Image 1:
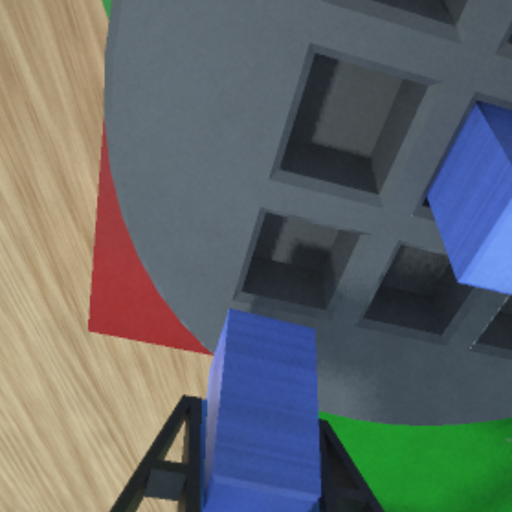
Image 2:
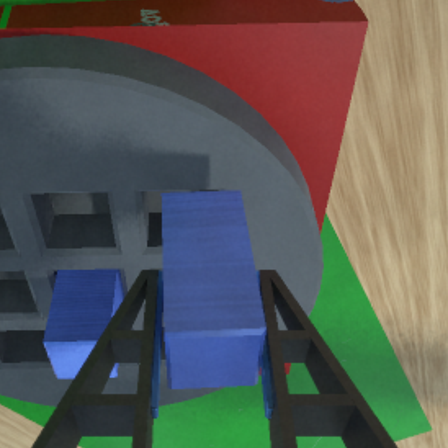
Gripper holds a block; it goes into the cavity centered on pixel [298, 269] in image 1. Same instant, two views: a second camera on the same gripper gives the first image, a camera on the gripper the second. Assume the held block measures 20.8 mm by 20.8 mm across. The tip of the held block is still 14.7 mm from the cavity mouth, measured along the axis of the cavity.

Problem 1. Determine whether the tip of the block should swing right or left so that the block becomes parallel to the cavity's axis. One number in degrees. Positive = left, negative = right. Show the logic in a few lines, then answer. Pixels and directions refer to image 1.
Tip at [260, 347]
30 mm back along its center line: [255, 443]
If it were straight, that would be at [261, 442]
The difference has a component of 5.6 px left
At about 4.69 px/mm, that's 5.6 / 4.69 = 1.2 mm
Its rear end leans asin(1.2 / 30) = 2° that way, so its tip points right
Final answer: +2
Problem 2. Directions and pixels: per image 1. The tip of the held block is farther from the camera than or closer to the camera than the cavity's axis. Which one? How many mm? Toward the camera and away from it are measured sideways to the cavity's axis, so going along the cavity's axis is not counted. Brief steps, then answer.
Image 1: tip at [260, 347], cavity at [298, 269]
Image 2: tip at [200, 219], cavity at [181, 223]
Let g be the gap along the axis, d the offset away from image 1's camera, and s the offset to the right in image 1
s ≈ -10.1 mm
In image 1 it looks 17.6 mm out along the axis: 0.58 g + 0.82 d + 0.05 s = 17.6
In image 2 it looks -1.0 mm out along the axis: 0.67 g - 0.7 d + 0.26 s = -1.0
Solving: g = 14.7 mm, d = 11.7 mm
Final answer: farther, 11.7 mm
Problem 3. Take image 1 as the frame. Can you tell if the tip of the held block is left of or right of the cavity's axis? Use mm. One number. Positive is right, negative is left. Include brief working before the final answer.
Tip at [260, 347], cavity at [298, 269]
Gap along the axis ≈ 14.7 mm
Pushed straight in, it lands at [260, 309]
Its miss has a component of 39.9 px left
Scale that way ≈ 3.96 px/mm
Offset = 39.9 / 3.96 = 10.1 mm
Final answer: -10.1
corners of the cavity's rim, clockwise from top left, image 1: [266, 216], [361, 239], [326, 314], [241, 296]
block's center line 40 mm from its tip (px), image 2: [211, 334]
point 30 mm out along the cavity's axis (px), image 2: [181, 295]
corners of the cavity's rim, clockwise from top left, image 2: [141, 195], [218, 193], [217, 249], [147, 250]
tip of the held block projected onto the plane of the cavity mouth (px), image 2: [199, 186]
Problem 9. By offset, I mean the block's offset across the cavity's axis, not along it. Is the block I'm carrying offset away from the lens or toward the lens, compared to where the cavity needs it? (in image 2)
It's offset toward the lens.
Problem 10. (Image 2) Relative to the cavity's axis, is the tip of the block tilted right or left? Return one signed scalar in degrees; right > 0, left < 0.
-2
